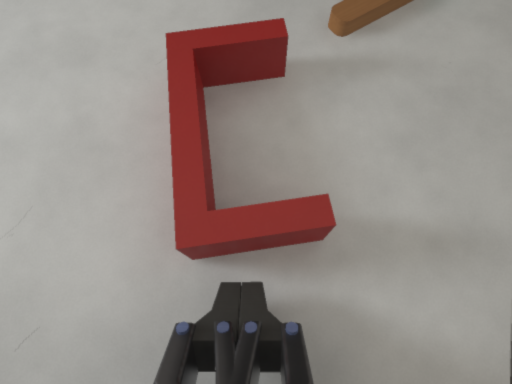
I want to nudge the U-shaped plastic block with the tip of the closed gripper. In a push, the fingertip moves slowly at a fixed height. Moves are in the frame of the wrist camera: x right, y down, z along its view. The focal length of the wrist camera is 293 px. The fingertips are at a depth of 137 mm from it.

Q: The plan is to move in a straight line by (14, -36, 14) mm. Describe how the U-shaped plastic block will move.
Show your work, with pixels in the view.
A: The push goes from (242, 296) to (270, 216).
In the view, it goes mostly up.
The center of mass is at (220, 135). Projected to the push's height, it's at (222, 141).
The push's line passes right of the center of mass.
Pushing up, right of the center of mass, turns it counterclockwise.
Answer: It slides, and turns counterclockwise by about 10° (seen from above).
